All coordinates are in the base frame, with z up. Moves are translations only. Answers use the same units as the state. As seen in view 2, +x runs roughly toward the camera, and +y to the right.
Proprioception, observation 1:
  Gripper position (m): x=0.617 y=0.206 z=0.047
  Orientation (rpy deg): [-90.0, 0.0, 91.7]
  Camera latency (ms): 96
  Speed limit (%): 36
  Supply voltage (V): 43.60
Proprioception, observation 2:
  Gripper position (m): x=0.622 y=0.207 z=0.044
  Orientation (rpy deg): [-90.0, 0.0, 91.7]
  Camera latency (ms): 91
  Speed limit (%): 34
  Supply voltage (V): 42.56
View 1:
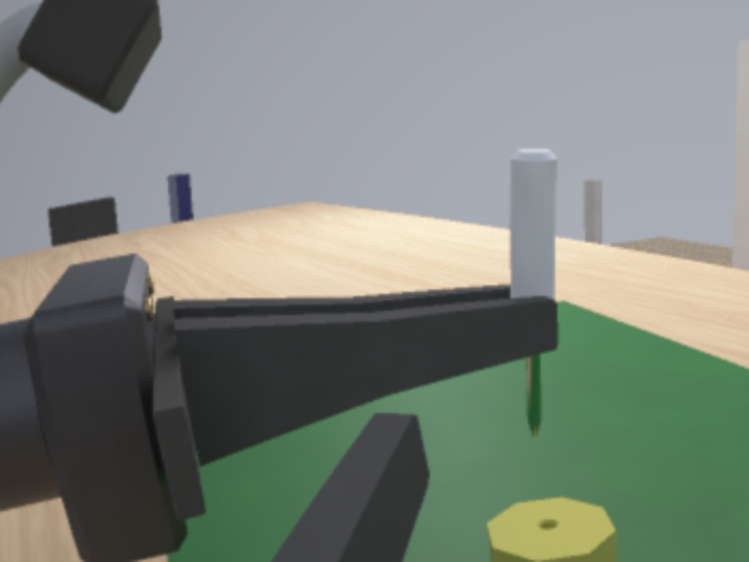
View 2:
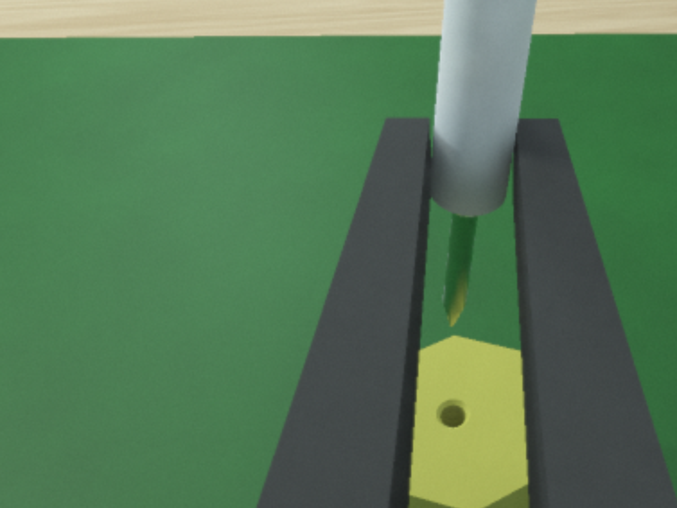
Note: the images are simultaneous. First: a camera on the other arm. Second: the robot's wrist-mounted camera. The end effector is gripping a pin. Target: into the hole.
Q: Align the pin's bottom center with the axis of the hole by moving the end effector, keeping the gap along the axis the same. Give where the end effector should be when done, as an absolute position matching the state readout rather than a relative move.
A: x=0.619 y=0.207 z=0.044
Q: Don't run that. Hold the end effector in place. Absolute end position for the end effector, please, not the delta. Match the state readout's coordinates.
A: x=0.622 y=0.207 z=0.044
